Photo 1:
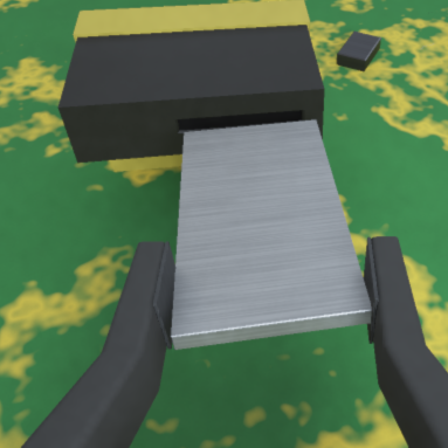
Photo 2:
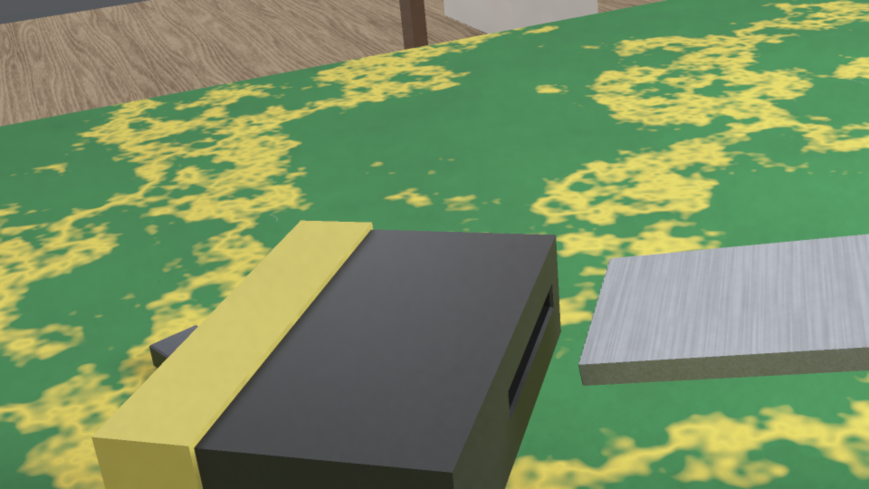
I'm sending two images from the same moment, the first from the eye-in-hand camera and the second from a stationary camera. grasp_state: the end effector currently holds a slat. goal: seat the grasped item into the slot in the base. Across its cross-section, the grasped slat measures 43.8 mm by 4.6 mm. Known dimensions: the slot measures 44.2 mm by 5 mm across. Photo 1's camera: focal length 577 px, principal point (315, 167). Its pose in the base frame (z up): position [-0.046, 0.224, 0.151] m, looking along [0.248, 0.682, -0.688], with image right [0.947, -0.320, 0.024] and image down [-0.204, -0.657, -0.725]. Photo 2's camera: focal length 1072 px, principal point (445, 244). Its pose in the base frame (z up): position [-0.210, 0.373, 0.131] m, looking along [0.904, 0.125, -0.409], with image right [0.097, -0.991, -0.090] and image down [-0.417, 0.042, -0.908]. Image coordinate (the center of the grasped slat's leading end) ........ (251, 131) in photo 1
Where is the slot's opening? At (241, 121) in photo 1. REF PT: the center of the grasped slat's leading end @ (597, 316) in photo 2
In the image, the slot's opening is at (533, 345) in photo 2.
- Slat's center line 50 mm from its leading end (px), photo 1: (262, 230)
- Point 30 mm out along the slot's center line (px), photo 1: (246, 180)
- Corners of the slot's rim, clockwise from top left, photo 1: (177, 120), (302, 111), (302, 122), (179, 131)
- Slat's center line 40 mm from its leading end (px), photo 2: (803, 301)
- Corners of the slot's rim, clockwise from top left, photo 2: (551, 286), (552, 306), (510, 415), (509, 393)
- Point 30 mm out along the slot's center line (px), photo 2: (681, 354)
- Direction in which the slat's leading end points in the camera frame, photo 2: [-0.94, 0.10, 0.34]
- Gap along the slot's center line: 13.0 mm
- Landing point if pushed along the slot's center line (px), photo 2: (534, 313)
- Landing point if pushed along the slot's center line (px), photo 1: (248, 107)

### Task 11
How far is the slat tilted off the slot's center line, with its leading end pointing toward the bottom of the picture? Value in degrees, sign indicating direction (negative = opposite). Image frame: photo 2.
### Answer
+7.0

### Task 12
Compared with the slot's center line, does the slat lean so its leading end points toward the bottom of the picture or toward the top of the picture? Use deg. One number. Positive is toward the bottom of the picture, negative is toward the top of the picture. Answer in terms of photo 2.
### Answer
+7.0

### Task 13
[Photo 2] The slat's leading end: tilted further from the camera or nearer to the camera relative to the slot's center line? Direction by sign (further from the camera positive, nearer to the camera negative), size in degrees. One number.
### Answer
+4.2

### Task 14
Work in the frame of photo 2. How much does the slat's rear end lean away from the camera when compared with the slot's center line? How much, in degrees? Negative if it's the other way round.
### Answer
-4.2
